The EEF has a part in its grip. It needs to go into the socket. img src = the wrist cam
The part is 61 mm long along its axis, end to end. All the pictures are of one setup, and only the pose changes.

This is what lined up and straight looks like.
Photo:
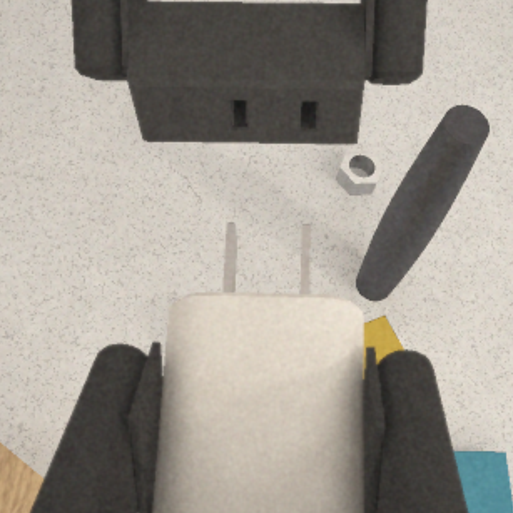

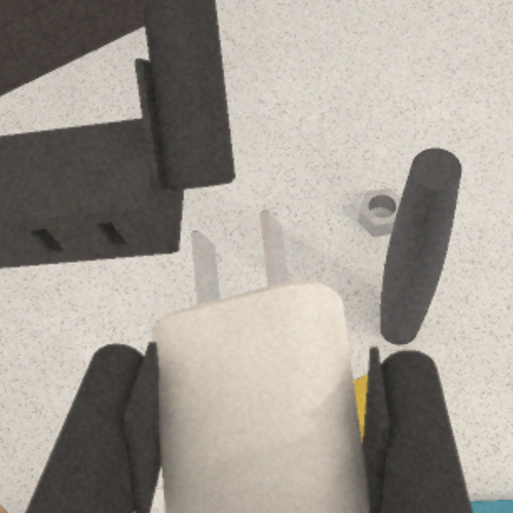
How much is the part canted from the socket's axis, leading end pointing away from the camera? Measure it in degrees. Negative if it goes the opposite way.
-3

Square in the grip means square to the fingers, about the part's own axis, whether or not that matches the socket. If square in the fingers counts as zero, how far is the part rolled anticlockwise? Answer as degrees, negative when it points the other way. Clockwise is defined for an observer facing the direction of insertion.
21

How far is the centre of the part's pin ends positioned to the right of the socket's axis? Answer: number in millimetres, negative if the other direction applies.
27

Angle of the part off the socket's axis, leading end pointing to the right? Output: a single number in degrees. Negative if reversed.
-9

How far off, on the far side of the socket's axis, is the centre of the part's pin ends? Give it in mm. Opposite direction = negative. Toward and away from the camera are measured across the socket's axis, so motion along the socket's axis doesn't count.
-14

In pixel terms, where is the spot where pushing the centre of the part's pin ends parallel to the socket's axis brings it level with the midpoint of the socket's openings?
(236, 214)

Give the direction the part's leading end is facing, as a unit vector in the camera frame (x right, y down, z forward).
[-0.11, -0.96, 0.26]

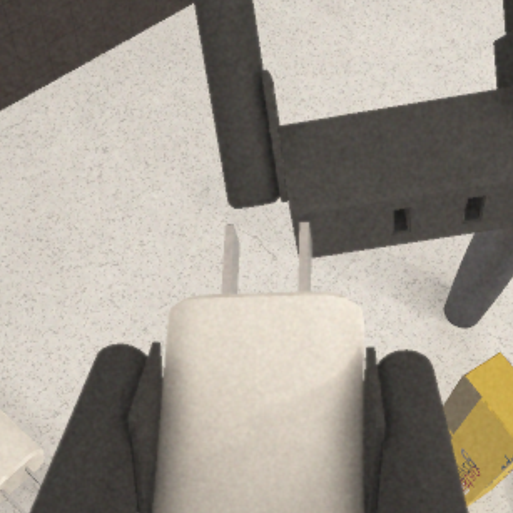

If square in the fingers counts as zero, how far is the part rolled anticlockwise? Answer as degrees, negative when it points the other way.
6

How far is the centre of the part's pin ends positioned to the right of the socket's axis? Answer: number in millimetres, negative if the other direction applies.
-29

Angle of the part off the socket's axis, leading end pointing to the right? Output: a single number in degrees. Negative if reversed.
8

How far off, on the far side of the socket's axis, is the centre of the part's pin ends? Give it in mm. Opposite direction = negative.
-7

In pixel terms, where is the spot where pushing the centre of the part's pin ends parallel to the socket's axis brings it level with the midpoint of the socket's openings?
(268, 226)

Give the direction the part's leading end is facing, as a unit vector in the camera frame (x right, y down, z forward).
[0.03, -0.94, 0.33]

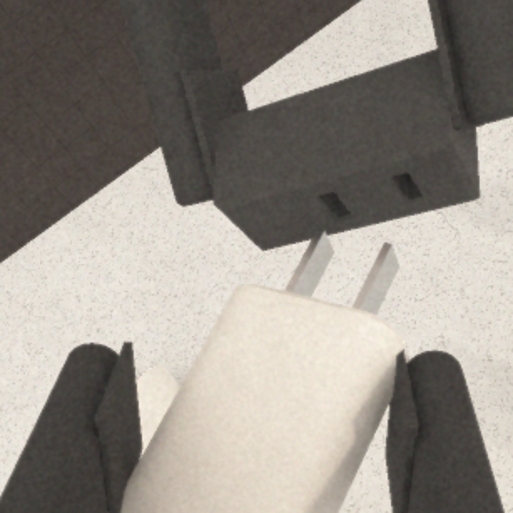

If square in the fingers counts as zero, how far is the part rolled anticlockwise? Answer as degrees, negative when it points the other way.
20

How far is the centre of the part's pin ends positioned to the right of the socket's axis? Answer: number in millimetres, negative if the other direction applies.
-2

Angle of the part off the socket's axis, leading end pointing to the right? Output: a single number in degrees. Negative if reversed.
24

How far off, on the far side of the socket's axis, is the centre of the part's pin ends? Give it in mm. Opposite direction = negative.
7

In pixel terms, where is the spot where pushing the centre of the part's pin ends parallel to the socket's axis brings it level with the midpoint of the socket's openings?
(359, 220)

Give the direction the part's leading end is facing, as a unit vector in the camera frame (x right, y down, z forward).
[0.44, -0.85, 0.28]
